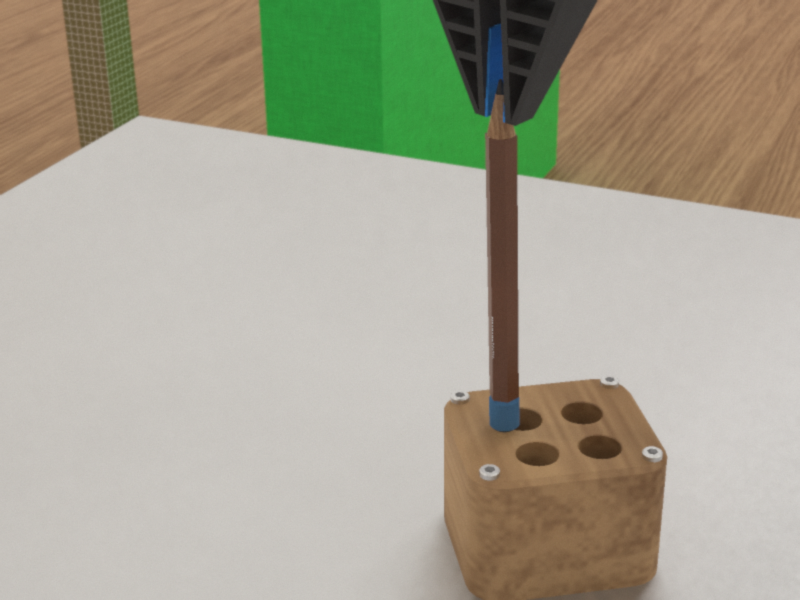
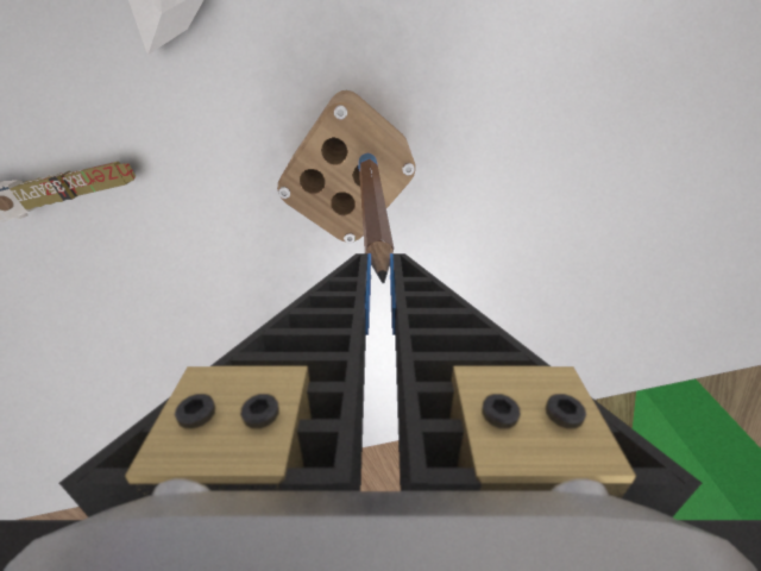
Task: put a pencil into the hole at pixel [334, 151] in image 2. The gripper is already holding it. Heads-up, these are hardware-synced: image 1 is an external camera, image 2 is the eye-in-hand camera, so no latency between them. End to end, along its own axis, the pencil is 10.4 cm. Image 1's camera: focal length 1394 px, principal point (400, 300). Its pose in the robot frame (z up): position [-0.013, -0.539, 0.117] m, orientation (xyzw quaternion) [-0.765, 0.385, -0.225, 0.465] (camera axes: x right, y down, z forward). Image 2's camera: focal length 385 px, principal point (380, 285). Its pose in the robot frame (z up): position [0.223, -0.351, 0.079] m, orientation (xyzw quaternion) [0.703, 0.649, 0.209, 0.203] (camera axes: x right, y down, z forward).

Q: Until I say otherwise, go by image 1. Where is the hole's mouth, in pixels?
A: (537, 453)
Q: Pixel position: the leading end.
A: (504, 426)
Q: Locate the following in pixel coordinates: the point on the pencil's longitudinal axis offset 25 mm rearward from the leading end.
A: (503, 350)
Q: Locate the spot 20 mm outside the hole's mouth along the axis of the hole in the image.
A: (539, 392)
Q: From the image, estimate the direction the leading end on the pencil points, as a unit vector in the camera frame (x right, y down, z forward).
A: [0.04, 0.89, 0.45]
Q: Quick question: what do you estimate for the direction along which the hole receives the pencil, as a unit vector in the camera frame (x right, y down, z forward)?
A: [0.01, 0.89, 0.47]
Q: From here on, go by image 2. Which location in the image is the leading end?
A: (367, 161)
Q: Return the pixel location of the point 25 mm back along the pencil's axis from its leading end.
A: (369, 179)
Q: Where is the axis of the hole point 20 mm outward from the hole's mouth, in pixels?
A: (331, 164)
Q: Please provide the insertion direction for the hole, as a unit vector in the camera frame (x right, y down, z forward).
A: [-0.03, -0.56, 0.83]
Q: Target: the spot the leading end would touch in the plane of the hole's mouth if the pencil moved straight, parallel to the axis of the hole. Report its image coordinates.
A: (367, 161)
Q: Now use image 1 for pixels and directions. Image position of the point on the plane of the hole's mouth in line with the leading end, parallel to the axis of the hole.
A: (504, 426)
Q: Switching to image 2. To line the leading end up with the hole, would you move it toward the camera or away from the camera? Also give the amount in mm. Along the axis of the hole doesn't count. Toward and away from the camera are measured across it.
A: 2.4 mm toward
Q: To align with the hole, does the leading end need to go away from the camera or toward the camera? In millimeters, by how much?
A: 2.4 mm toward
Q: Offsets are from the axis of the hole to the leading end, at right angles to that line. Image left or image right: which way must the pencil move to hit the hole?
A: Image left
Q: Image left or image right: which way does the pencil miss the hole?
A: Image right
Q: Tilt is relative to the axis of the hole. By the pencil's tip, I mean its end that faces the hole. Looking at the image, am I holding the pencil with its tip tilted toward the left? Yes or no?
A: Yes
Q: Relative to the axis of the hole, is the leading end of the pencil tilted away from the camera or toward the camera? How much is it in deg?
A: 1 deg away
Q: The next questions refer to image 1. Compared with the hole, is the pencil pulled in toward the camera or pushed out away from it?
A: Pushed out
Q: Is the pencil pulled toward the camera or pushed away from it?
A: pushed
